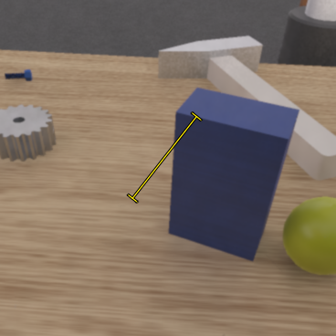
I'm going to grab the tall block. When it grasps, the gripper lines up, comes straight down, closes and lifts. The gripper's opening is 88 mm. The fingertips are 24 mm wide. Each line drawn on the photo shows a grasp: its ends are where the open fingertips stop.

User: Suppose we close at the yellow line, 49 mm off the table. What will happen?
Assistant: It's held firmly, and lifts cleanly.
